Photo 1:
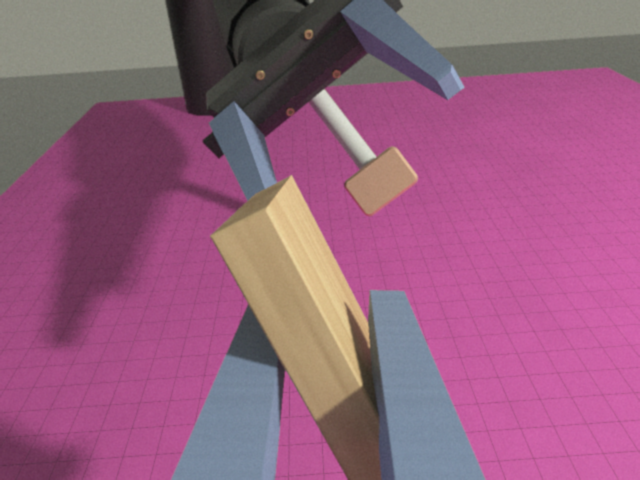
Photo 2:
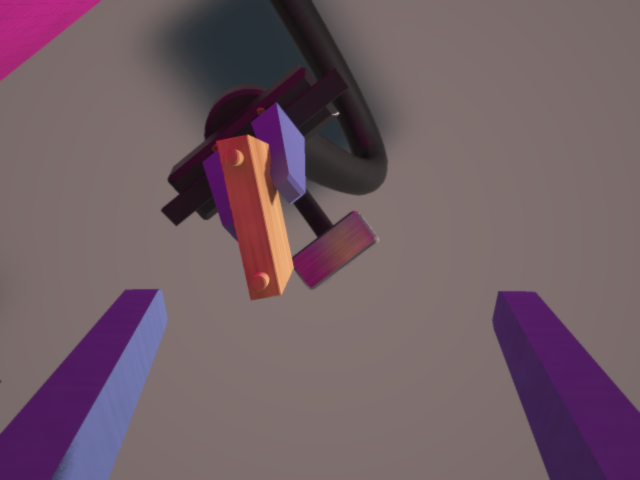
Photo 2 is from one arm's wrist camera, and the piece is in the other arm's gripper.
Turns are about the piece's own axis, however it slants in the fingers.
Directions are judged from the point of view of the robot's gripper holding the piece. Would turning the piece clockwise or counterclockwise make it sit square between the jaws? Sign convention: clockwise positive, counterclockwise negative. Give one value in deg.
27

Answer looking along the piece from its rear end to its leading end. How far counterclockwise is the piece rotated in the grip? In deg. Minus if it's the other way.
27
